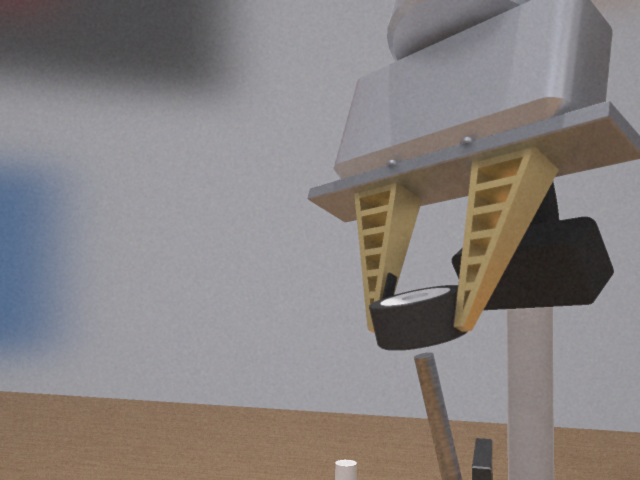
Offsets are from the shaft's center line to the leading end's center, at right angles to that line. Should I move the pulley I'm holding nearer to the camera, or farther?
I should move it farther.
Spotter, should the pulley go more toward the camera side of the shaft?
No
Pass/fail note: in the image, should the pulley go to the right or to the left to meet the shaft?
To the left
